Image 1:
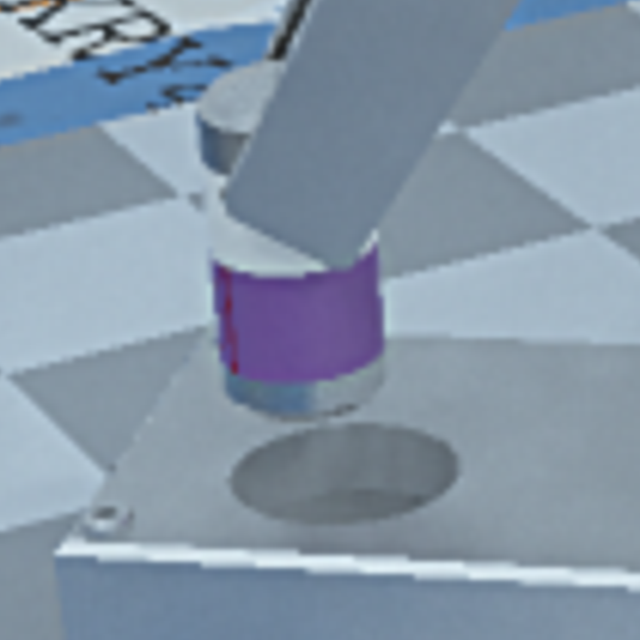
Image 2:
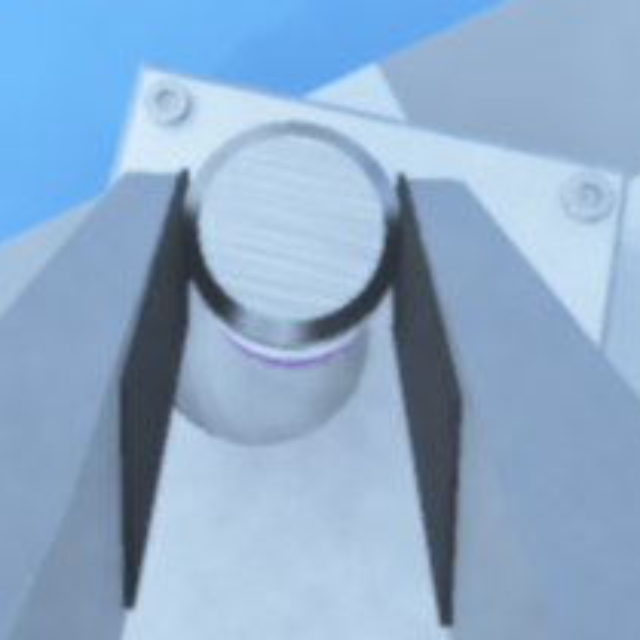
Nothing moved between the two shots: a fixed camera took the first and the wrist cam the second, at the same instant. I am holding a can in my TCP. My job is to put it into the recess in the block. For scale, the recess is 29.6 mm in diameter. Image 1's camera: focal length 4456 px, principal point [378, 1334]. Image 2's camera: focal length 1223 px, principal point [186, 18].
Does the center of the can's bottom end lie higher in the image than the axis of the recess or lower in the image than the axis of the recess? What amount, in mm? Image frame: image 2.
higher, 4.4 mm
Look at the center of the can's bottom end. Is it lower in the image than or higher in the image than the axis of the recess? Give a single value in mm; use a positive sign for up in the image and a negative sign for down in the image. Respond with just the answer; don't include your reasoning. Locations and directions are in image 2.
4.4
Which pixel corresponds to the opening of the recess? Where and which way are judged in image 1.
[345, 473]
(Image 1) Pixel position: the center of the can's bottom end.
[306, 393]
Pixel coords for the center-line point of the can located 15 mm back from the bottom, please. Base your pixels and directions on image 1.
[296, 282]
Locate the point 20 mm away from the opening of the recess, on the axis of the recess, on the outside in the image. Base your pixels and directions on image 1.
[333, 327]
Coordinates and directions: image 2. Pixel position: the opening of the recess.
[256, 325]
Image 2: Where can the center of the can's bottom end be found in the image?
[290, 281]
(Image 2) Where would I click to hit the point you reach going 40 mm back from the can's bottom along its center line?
[291, 227]
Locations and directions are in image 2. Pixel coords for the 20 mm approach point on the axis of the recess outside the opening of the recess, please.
[252, 308]
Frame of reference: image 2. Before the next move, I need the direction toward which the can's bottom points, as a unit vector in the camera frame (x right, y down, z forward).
[0.08, 0.33, 0.94]
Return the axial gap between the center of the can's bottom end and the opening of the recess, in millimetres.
9.3 mm
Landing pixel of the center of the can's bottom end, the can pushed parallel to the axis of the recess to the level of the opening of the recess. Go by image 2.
[290, 290]
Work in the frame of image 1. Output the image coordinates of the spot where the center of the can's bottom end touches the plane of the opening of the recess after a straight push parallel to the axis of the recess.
[311, 460]
